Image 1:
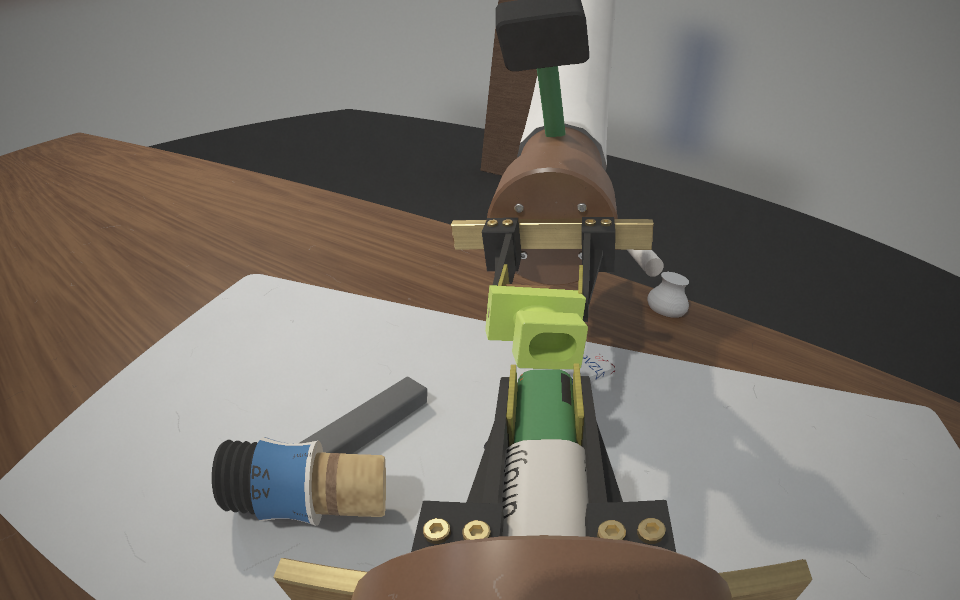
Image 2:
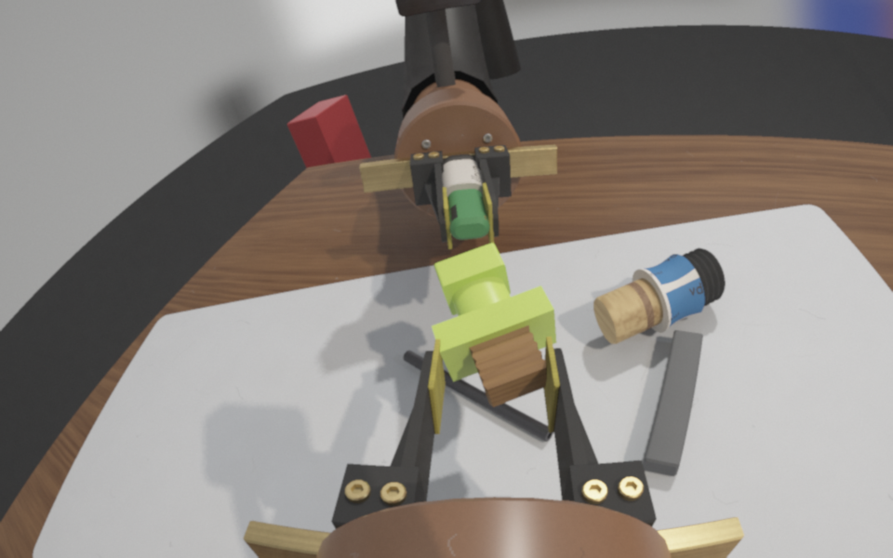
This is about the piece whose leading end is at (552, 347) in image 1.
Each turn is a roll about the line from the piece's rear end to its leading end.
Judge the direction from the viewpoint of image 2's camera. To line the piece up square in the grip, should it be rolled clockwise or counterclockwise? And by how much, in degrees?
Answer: Clockwise, 8 degrees
